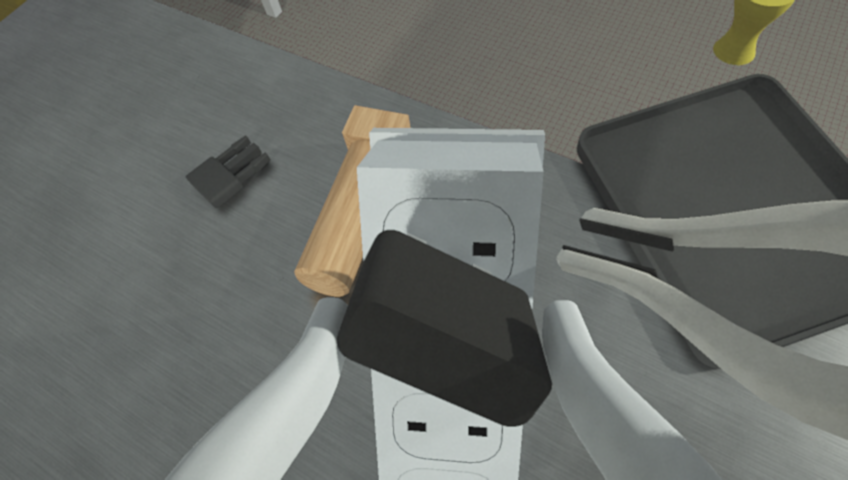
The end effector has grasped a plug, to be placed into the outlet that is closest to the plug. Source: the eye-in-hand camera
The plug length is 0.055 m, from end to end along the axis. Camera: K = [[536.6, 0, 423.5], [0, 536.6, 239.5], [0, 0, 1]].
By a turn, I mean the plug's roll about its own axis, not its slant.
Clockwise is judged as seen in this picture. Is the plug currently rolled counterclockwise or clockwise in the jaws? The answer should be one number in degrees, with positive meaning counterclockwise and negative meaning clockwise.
-27.0
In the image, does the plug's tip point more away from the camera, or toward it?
away
